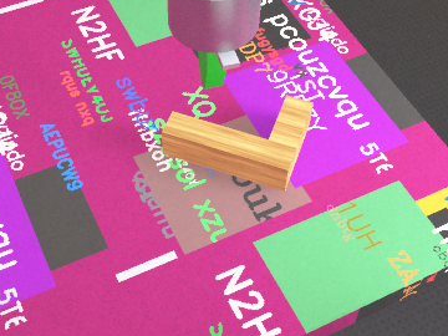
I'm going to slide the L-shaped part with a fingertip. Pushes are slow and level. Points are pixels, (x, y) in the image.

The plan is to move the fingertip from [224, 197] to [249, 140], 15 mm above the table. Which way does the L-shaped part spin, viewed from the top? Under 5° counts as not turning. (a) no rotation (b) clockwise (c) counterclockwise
a
